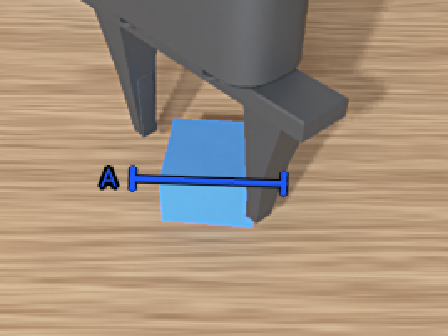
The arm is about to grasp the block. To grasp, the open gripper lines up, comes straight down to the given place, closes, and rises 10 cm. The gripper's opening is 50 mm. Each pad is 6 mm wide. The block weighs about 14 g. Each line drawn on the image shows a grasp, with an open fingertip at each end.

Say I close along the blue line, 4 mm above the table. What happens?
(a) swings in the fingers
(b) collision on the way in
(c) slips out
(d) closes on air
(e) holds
e
